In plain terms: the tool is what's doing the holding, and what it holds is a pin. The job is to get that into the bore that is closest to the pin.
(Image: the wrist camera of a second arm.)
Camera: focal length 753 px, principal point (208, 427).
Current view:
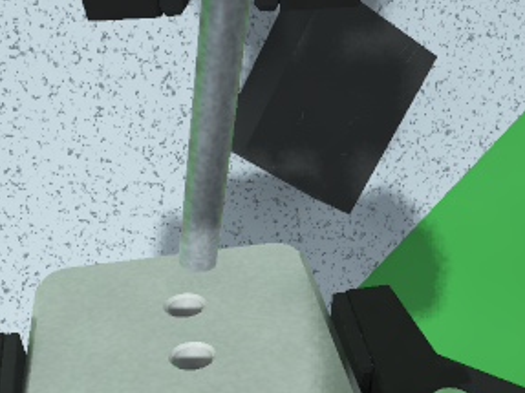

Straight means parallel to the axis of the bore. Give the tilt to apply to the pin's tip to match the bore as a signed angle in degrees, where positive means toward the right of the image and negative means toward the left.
+10°
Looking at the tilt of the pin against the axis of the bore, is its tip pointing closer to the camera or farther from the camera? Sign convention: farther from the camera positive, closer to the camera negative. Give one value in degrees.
2
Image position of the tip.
(197, 261)
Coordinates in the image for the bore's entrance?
(192, 355)
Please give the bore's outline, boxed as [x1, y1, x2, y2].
[172, 343, 212, 367]
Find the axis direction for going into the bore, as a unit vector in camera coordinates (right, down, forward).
[0.08, 0.74, 0.67]
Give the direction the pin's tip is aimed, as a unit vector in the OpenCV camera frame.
[-0.11, 0.72, 0.68]
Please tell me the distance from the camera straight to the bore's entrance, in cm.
9.1 cm
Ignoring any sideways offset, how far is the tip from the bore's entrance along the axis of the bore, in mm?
12.3 mm
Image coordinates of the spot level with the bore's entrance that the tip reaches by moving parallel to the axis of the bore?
(206, 352)
